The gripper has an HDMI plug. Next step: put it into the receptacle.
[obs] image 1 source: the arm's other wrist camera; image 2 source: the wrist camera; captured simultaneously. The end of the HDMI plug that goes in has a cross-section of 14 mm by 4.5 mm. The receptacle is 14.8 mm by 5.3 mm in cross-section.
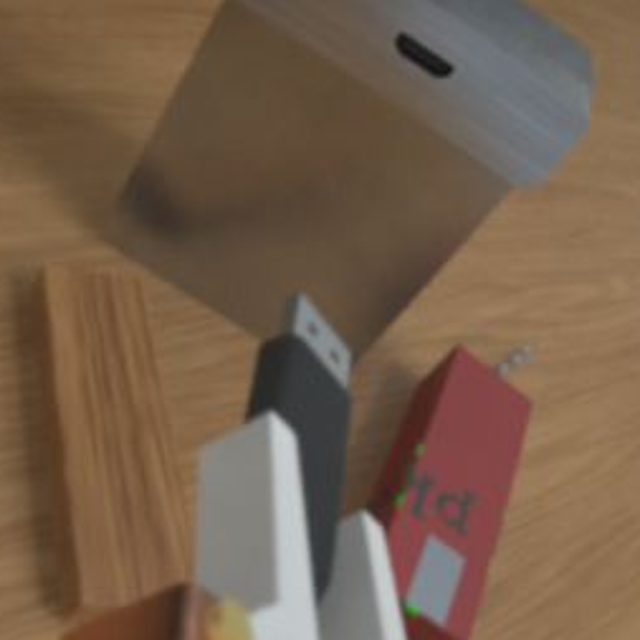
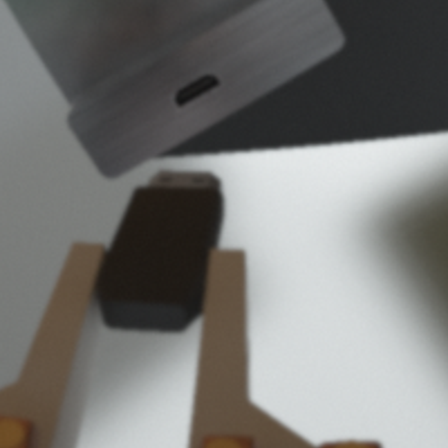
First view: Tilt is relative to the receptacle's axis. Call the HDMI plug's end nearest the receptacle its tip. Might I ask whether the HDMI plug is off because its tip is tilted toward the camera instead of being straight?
Yes
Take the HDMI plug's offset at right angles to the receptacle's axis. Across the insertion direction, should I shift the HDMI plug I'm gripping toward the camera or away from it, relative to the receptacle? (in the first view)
I should shift it toward the camera.
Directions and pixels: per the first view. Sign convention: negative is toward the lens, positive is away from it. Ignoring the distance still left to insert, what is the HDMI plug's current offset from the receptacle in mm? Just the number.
9.1
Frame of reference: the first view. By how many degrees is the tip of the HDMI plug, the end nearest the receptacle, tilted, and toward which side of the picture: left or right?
9.2° to the left
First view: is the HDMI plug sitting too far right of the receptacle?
no
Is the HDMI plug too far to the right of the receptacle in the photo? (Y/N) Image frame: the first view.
N
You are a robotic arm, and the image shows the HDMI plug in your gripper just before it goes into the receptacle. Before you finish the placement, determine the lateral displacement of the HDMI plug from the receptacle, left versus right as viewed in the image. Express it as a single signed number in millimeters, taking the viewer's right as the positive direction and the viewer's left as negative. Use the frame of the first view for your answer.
-1.9 mm
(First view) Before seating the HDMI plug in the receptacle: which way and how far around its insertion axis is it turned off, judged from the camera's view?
clockwise 28.6°
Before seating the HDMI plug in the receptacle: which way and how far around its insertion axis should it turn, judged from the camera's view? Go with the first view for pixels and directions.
counterclockwise 28.6°
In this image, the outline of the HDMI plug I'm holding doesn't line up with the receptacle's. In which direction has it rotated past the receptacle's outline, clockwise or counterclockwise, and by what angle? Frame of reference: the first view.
Clockwise, 28.6°.
